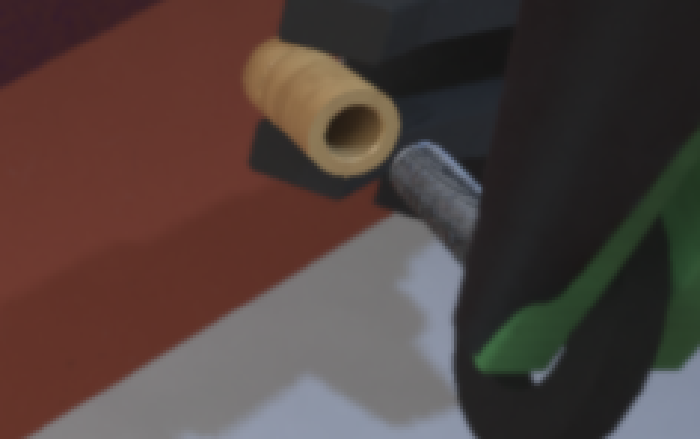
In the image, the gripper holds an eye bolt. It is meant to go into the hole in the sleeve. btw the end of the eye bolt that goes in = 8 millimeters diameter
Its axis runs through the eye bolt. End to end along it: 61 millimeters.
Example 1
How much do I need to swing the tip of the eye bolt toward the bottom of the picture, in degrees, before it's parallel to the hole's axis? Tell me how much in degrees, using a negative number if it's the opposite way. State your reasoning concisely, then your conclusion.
Tip at (418, 169)
50 mm back along its center line: (568, 333)
If it were straight, that would be at (619, 328)
The difference has a component of 6.6 px toward the bottom of the picture
At about 8.95 px/mm, that's 6.6 / 8.95 = 0.7 mm
Its tail end leans asin(0.7 / 50) = 1° that way, so its tip points toward the top of the picture
=> 1
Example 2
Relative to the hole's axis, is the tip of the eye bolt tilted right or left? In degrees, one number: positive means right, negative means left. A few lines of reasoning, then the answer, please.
Tip at (418, 169)
50 mm back along its center line: (568, 333)
If it were straight, that would be at (619, 328)
The difference has a component of 48.1 px left
At about 9.52 px/mm, that's 48.1 / 9.52 = 5.1 mm
Its tail end leans asin(5.1 / 50) = 6° that way, so its tip points right
=> 6
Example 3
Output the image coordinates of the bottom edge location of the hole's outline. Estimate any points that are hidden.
(348, 159)
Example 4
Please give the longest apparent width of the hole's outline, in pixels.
60 px
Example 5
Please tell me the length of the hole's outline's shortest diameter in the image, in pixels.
49 px
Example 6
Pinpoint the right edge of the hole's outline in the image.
(381, 133)
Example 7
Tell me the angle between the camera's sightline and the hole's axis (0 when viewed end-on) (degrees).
28°
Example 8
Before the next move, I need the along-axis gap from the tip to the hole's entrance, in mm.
19.8 mm
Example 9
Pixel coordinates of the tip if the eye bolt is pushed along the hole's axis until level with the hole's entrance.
(365, 126)
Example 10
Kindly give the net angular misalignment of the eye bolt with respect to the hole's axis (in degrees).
6°
